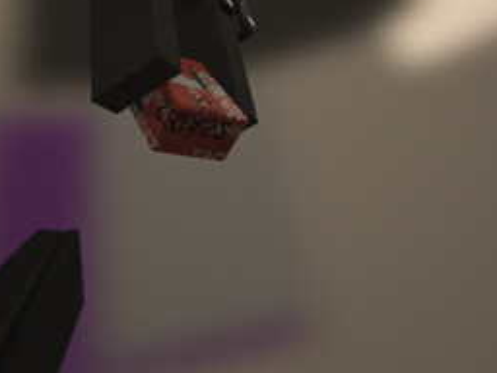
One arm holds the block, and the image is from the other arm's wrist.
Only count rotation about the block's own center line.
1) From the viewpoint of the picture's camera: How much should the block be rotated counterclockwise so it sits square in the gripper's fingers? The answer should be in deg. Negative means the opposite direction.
-15
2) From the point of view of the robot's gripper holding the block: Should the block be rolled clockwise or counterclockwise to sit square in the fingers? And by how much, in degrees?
Counterclockwise, 15 degrees
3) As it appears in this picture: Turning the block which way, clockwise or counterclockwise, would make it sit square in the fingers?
Clockwise
